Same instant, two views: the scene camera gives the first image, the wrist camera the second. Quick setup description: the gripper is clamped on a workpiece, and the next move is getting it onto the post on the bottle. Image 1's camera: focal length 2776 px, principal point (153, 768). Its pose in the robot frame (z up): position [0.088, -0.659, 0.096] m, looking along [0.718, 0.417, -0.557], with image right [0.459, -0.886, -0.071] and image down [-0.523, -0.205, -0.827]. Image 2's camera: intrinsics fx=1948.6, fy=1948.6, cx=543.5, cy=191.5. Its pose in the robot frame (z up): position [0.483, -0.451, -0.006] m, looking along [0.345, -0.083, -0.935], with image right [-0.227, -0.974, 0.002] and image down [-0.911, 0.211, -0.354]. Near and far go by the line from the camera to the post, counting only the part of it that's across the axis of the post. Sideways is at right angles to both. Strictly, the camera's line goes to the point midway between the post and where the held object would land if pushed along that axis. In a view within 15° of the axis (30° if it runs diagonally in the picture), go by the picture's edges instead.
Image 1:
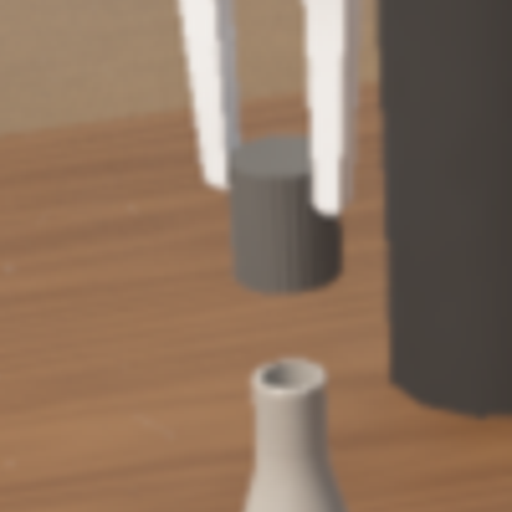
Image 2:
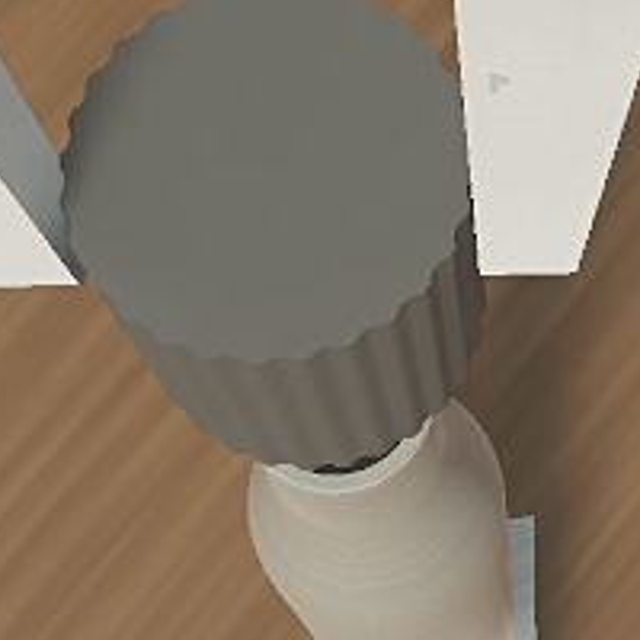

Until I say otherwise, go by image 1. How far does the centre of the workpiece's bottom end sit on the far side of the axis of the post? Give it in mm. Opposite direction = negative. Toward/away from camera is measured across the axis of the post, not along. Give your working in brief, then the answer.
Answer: Image 1: leading end at (288, 271), post at (289, 376)
Image 2: leading end at (315, 302), post at (336, 396)
Let g be the gap along the axis, d the offset away from image 1's camera, and s the offset to the right in image 1
s ≈ 0.7 mm
In image 1 it looks 19.3 mm out along the axis: 0.9 g + 0.44 d = 19.3
In image 2 it looks 5.7 mm out along the axis: 0.27 g + 0.92 d + 0.29 s = 5.7
Solving: g = 21.6 mm, d = -0.4 mm
So: -0.4
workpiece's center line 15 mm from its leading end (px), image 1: (284, 196)
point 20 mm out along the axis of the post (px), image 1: (284, 279)
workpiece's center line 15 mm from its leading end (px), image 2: (286, 217)
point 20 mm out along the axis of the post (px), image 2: (304, 312)
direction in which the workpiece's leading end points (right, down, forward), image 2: [-0.01, 0.35, 0.94]
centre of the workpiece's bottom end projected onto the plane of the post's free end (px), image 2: (348, 395)
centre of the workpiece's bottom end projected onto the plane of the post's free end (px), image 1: (293, 377)
